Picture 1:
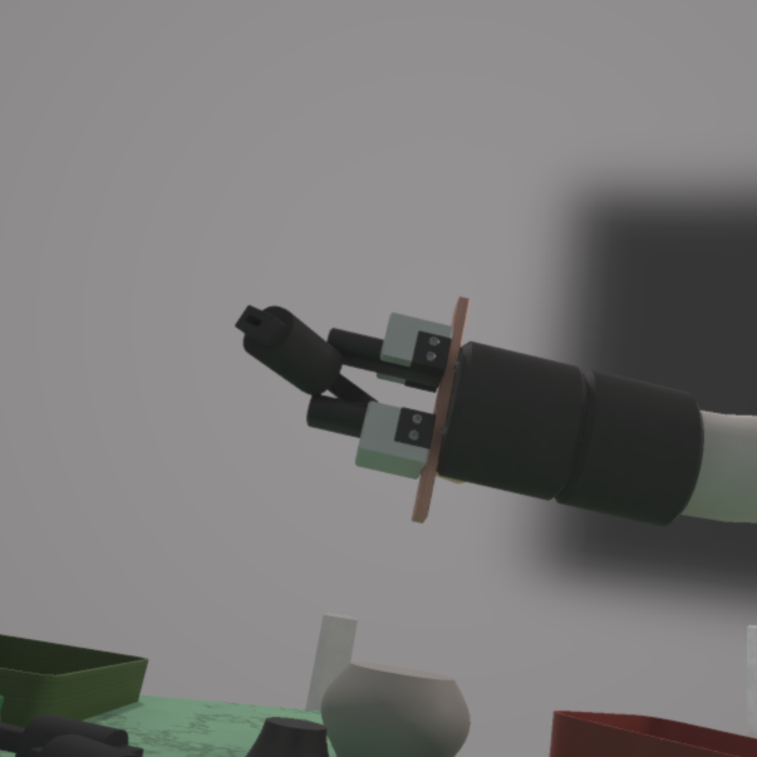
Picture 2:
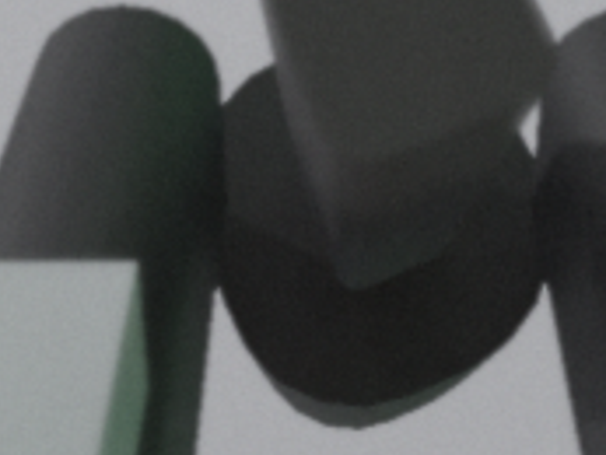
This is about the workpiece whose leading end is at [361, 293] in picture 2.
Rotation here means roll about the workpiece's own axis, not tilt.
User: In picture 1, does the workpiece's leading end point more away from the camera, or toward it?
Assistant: Toward

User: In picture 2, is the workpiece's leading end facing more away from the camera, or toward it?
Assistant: Away

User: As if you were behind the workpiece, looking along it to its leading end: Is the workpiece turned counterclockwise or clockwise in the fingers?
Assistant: Counterclockwise

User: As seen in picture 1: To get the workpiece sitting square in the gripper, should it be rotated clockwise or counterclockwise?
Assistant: Counterclockwise
